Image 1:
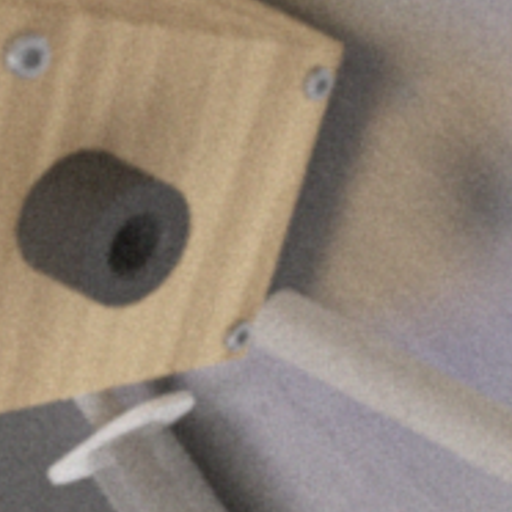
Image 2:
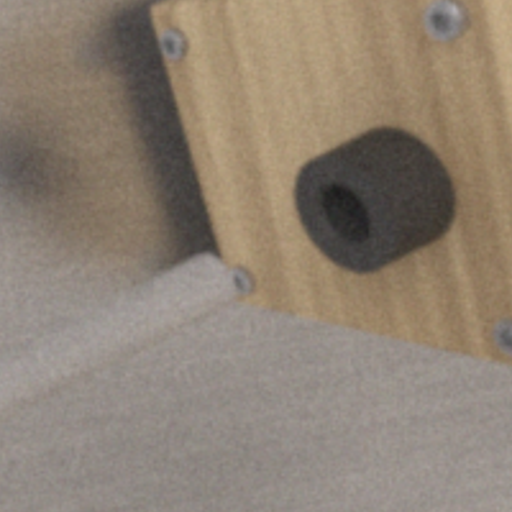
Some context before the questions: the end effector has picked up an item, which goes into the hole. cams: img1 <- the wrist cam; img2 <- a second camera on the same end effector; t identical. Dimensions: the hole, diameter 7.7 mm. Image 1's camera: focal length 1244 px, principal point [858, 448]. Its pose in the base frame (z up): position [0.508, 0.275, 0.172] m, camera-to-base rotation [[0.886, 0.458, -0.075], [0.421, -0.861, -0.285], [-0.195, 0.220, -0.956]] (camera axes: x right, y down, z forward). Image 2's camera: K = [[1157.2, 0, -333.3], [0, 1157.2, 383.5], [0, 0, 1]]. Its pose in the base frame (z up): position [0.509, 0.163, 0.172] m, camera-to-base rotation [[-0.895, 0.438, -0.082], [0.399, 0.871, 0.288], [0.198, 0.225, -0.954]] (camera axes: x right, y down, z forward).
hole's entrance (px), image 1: [138, 246]
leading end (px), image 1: [275, 318]
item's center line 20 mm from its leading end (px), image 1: [425, 399]
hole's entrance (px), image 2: [342, 215]
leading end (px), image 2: [215, 280]
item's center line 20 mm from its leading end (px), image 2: [74, 351]
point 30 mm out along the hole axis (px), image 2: [133, 320]
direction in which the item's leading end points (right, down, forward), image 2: [0.89, -0.44, 0.09]
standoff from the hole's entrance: 18.5 mm
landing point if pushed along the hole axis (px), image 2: [343, 215]
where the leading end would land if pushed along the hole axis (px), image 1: [137, 245]

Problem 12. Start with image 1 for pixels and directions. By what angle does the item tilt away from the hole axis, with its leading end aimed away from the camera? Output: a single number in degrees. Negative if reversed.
0
